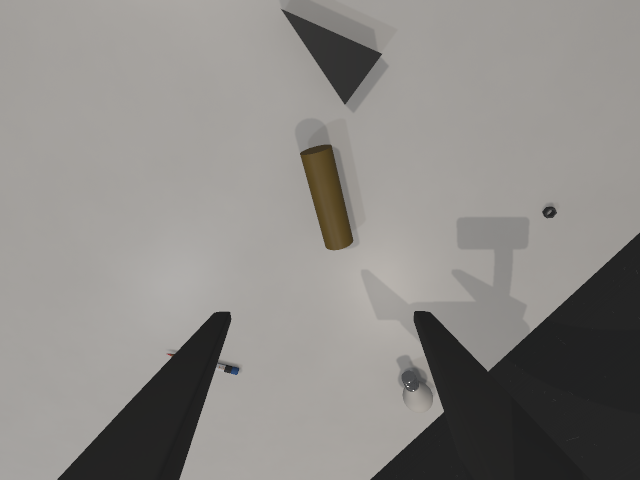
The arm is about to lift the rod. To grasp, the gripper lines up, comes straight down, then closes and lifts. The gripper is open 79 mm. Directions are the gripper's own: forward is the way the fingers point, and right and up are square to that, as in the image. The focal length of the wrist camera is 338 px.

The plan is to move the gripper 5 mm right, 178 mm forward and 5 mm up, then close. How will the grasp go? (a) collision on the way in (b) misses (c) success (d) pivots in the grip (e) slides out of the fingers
c

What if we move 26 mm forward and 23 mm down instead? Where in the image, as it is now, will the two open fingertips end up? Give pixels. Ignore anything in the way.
[247, 317] and [396, 317]

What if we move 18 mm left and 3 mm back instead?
[186, 319] and [372, 319]

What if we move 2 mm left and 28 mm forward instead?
[240, 279] and [396, 279]

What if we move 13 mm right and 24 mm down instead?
[266, 357] and [436, 356]

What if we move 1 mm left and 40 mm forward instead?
[246, 267] and [393, 267]

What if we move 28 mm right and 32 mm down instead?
[297, 369] and [464, 369]

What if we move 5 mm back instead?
[228, 323] and [416, 323]

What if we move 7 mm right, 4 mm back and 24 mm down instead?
[251, 362] and [426, 362]
